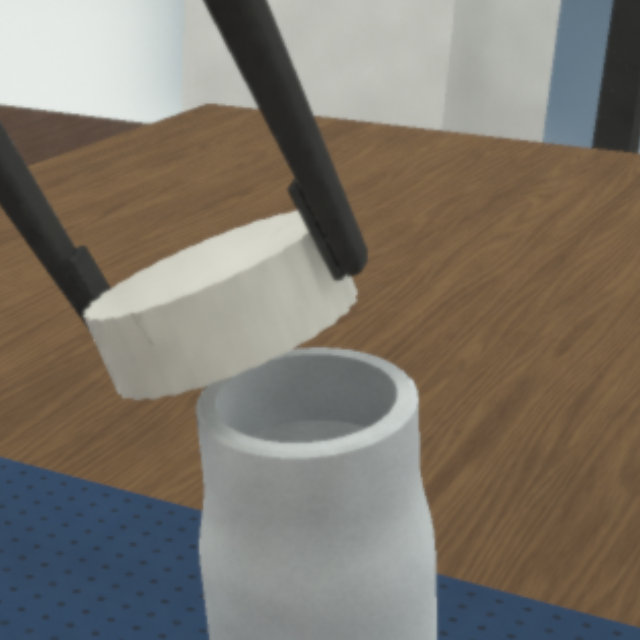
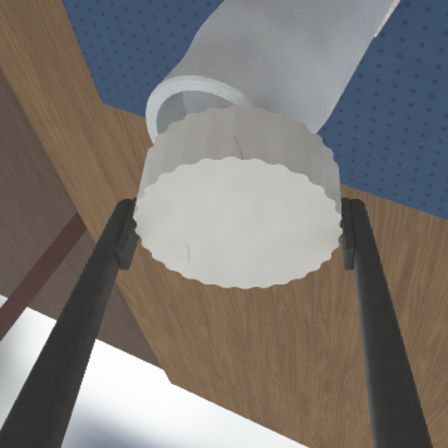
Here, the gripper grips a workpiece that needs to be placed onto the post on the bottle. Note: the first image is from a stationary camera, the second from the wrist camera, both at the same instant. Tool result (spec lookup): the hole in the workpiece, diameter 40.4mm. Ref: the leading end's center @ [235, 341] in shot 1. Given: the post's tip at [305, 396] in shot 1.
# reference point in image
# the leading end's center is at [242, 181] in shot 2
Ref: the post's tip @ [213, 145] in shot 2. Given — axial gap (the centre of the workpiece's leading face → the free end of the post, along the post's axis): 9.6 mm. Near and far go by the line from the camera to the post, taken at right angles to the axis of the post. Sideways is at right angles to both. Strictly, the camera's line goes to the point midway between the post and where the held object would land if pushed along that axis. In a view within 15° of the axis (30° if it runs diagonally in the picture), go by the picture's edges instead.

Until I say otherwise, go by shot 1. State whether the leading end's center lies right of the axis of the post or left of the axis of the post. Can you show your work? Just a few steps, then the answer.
Leading end at [235, 341], post at [305, 396]
Gap along the axis ≈ 9.6 mm
Pushed straight on, it lands at [240, 388]
Its miss has a component of 64.2 px left
Scale that way ≈ 5.62 px/mm
Offset = 64.2 / 5.62 = 11.4 mm
Answer: Left

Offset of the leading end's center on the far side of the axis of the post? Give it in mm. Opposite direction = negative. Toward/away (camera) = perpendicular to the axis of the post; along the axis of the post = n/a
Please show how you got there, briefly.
Shot 1: leading end at [235, 341], post at [305, 396]
Shot 2: leading end at [242, 181], post at [213, 145]
Let g be the gap along the axis, d the offset away from shot 1's camera, and s the offset to the right in shot 1
s ≈ -11.4 mm
In shot 1 it looks 10.7 mm out along the axis: 0.87 g + 0.49 d + 0.01 s = 10.7
In shot 2 it looks 10.5 mm across the axis (right is positive): 0.84 d - 0.55 s = 10.5
Solving: g = 9.6 mm, d = 5.0 mm
Answer: 5.0

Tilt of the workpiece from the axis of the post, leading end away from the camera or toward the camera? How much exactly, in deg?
Toward, 12 degrees

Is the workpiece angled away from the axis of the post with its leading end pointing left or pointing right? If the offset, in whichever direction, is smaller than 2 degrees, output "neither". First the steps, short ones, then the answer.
Leading end at [235, 341]
10 mm back along its center line: [214, 290]
If it were straight, that would be at [230, 289]
The difference has a component of 16.8 px left
At about 5.73 px/mm, that's 16.8 / 5.73 = 2.9 mm
Its back end leans asin(2.9 / 10) = 17° that way, so its leading end points right
Answer: Right
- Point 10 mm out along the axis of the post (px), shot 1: [301, 346]
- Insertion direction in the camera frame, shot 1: [0.13, 0.86, 0.50]
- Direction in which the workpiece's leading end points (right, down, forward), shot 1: [0.40, 0.88, 0.25]
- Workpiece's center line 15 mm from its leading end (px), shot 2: [239, 230]
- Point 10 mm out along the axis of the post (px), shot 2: [194, 170]
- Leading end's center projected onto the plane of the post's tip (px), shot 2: [258, 156]
